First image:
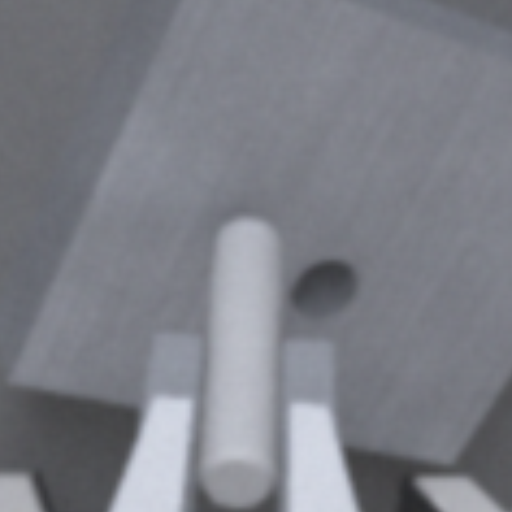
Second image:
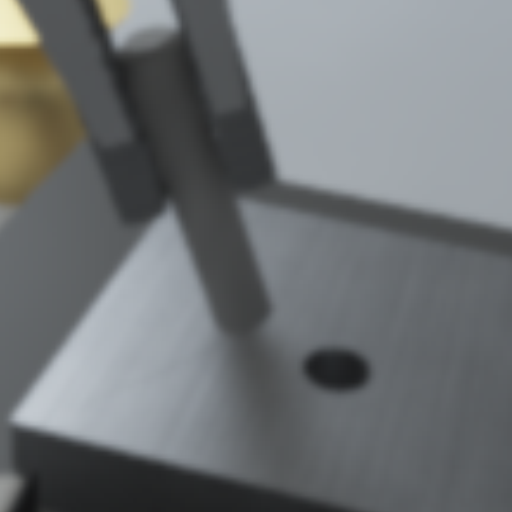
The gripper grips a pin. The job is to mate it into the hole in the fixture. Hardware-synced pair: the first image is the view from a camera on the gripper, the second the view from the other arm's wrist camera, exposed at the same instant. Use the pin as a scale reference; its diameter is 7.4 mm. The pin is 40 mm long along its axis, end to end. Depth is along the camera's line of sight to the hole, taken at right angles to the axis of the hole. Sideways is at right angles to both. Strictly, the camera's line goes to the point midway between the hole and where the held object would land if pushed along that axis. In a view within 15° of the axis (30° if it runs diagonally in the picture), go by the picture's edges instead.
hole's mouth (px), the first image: x=325, y=289
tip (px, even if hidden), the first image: x=248, y=243
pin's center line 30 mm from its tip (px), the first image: x=240, y=414
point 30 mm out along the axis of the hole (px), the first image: x=424, y=454
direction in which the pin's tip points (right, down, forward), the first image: [0.02, -0.61, 0.79]
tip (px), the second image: x=245, y=319
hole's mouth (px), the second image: x=337, y=369
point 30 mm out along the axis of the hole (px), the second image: x=365, y=151
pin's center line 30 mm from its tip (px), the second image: x=174, y=116
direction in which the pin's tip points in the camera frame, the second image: [0.23, 0.83, 0.51]
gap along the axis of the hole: 1 mm
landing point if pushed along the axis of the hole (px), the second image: x=244, y=326
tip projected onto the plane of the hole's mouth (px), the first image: x=245, y=238
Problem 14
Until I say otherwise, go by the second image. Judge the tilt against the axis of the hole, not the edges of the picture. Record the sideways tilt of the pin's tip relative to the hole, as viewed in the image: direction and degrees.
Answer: Right, 18°
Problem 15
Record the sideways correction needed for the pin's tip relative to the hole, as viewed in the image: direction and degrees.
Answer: Left, 18°
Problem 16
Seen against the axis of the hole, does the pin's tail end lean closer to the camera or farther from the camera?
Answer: closer
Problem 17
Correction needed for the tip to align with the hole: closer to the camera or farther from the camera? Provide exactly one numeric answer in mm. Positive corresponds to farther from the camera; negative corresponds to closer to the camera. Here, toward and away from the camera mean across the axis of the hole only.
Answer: -6
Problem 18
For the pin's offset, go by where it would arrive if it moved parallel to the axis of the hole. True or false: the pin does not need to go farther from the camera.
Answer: True
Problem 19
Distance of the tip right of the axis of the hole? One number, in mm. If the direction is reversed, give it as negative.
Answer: -12
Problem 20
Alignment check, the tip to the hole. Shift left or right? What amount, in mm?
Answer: right, 12 mm
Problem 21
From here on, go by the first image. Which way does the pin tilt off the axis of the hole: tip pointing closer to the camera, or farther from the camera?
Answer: farther
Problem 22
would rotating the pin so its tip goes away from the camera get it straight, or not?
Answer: no
